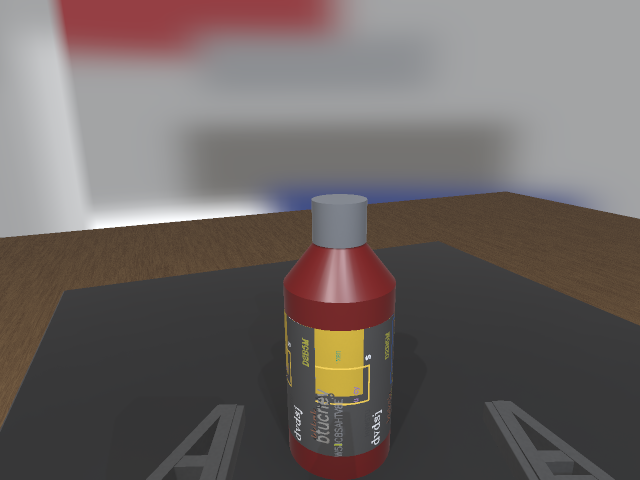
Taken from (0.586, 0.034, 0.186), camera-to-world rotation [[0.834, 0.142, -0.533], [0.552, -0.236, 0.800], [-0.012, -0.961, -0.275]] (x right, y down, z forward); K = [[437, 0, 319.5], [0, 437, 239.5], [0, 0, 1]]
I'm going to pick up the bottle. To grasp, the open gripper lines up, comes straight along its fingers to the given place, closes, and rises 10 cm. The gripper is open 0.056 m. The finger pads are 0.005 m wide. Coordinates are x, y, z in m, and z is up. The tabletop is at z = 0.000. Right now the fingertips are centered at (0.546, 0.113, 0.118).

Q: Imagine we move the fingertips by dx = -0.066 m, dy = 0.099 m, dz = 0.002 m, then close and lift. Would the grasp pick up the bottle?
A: No.

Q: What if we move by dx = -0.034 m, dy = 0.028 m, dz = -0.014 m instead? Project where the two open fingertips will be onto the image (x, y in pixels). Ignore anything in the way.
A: (229, 367) and (396, 365)

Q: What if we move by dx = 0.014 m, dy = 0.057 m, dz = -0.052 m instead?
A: (393, 463) and (551, 460)

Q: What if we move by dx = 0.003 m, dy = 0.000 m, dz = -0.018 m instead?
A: (259, 477) and (488, 474)
